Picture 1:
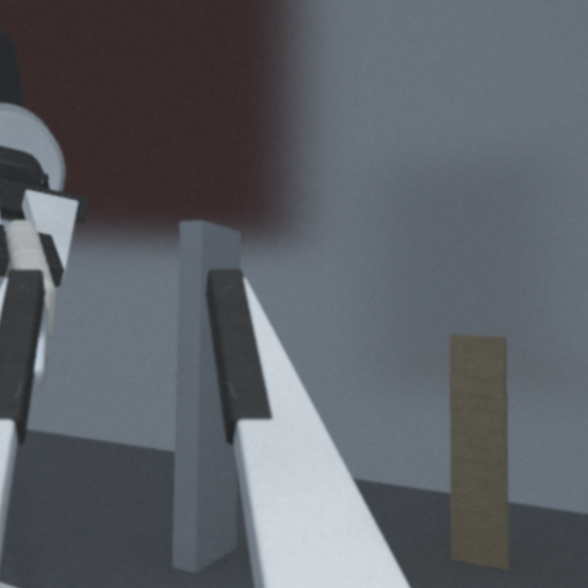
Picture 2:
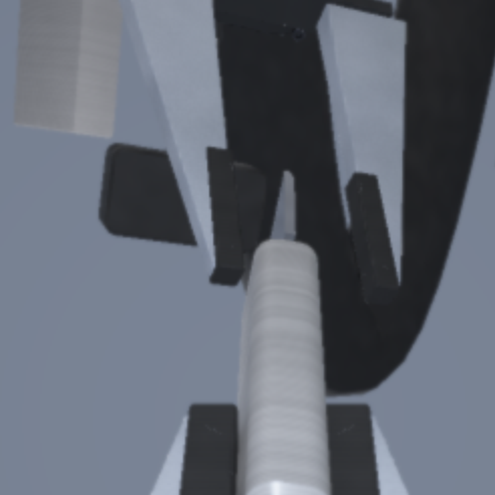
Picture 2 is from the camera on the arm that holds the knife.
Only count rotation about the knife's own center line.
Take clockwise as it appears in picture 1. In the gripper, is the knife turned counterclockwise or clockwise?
Counterclockwise

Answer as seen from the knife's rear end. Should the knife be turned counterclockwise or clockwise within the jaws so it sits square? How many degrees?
Counterclockwise, 11°

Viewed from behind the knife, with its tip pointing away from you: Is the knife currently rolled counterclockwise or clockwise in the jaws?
Clockwise
